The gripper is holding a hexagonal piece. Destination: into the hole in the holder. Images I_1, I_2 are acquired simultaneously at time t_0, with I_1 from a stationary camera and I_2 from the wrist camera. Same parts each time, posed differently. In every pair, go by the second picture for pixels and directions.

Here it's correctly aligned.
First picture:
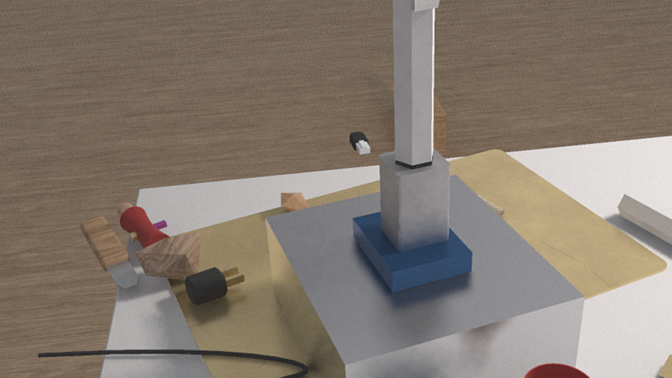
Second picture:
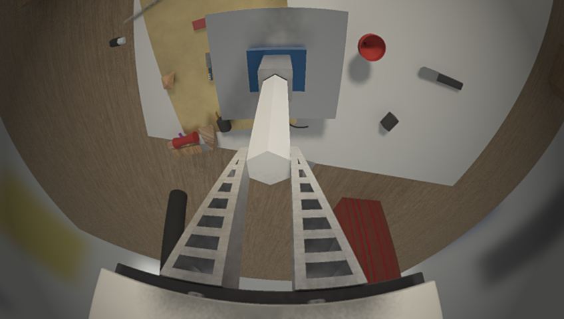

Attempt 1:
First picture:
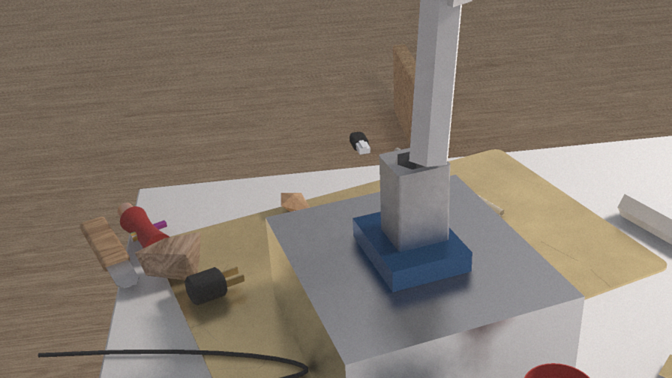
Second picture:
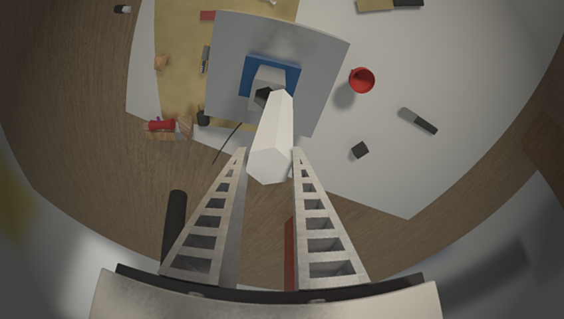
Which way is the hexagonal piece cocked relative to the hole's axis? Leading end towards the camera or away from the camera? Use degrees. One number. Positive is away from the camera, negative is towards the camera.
6
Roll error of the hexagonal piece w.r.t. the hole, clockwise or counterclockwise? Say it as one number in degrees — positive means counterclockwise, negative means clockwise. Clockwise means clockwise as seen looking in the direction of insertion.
-1
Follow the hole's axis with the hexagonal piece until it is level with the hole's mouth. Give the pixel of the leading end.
[279, 98]
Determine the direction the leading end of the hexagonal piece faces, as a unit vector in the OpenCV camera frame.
[0.05, -0.57, 0.82]

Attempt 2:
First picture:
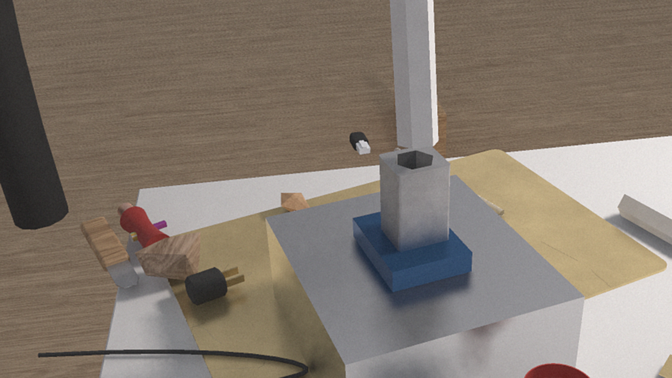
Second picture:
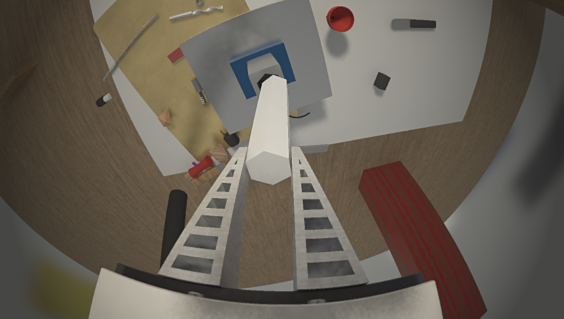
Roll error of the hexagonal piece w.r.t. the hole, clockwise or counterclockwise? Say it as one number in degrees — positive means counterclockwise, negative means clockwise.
-10
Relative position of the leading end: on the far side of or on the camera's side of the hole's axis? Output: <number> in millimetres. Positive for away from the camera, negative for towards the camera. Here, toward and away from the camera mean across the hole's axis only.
-0.6
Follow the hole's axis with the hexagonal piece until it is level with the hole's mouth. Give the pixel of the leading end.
[273, 82]
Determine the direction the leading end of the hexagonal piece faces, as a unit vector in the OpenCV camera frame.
[0.01, -0.69, 0.73]

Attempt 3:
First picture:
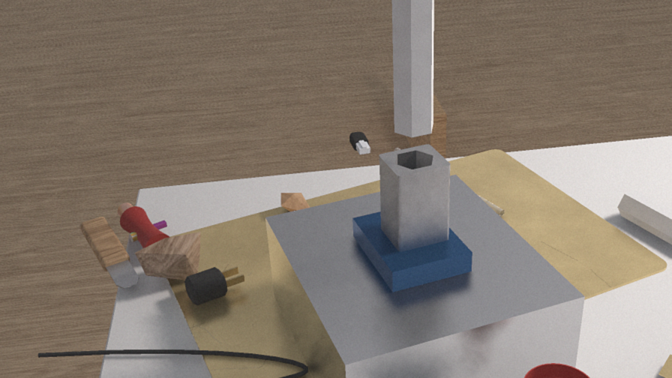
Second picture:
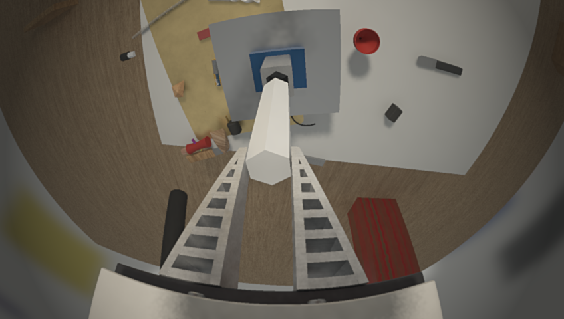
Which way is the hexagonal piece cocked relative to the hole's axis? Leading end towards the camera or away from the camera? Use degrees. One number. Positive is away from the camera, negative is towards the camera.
0
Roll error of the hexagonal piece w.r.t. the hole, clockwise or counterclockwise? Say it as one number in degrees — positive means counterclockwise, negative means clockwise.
0
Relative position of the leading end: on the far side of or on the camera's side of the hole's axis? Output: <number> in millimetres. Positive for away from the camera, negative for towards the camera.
0.2
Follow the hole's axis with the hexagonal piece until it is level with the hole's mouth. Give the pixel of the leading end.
[277, 82]
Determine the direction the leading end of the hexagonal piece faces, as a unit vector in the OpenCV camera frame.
[0.02, -0.66, 0.75]

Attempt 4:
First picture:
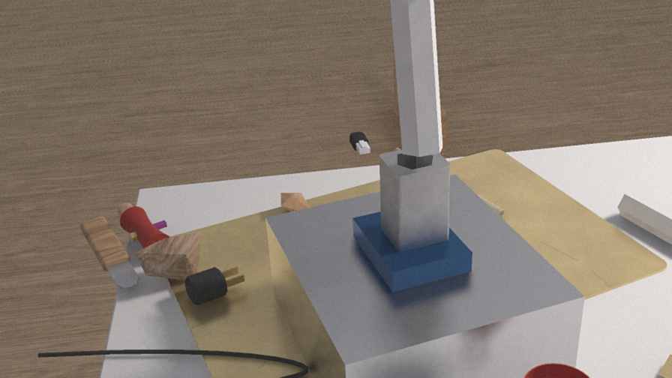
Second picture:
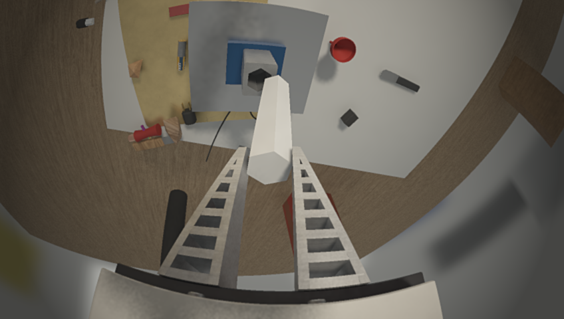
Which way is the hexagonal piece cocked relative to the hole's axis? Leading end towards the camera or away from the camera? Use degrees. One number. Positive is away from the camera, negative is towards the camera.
5
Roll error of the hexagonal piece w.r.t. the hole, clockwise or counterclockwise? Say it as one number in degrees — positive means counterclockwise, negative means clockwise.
-4
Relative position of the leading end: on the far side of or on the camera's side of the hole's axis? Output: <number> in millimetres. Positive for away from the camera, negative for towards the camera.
6.5
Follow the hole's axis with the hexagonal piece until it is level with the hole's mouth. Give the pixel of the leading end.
[273, 81]
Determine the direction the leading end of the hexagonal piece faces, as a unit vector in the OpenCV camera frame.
[0.01, -0.69, 0.73]

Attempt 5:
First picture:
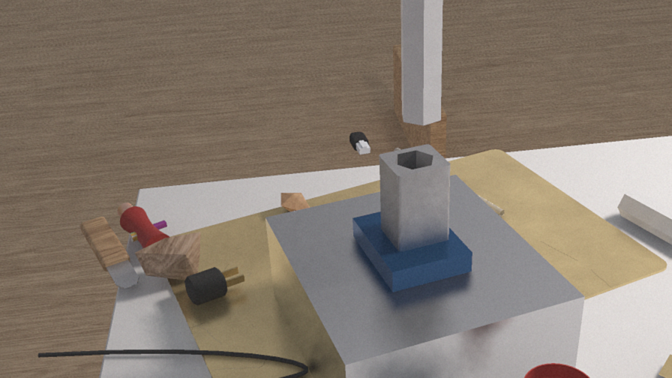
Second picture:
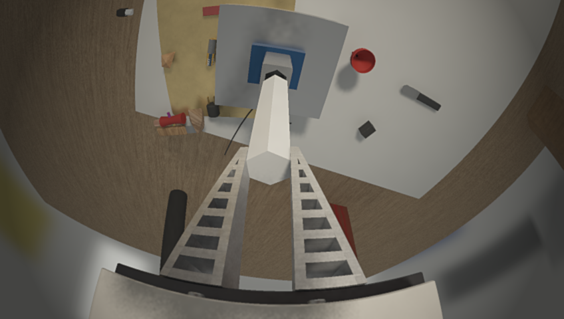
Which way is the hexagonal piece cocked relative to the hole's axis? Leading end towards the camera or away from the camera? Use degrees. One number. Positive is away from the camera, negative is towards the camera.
1
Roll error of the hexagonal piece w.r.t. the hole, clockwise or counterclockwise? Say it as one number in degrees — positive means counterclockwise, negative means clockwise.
11
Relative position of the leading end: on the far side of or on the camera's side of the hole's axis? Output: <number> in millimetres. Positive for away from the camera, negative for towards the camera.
-4.7
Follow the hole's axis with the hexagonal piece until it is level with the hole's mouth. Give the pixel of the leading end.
[275, 76]
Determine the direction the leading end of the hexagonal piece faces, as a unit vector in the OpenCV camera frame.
[0.01, -0.69, 0.73]
